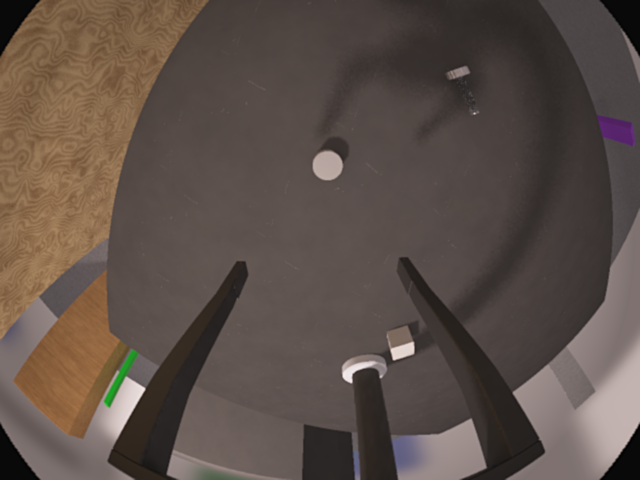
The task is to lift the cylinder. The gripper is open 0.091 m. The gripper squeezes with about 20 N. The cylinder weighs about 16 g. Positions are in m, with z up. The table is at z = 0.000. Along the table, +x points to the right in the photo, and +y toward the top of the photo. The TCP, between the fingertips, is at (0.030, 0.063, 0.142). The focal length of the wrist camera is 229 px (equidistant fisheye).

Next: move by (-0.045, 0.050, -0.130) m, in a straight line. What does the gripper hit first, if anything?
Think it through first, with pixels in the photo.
Path of the gripper's tip: (322, 267) to (278, 156)
Height above the table: 0.142 m to 0.011 m
After 0.130 m, a finger hits the cylinder at (327, 156).
Answer: The cylinder

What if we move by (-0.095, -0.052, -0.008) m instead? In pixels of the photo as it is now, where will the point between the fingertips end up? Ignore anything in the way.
(204, 312)

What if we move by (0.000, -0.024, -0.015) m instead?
(322, 284)

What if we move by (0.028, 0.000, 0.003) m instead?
(370, 269)

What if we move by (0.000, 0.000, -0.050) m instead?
(321, 231)
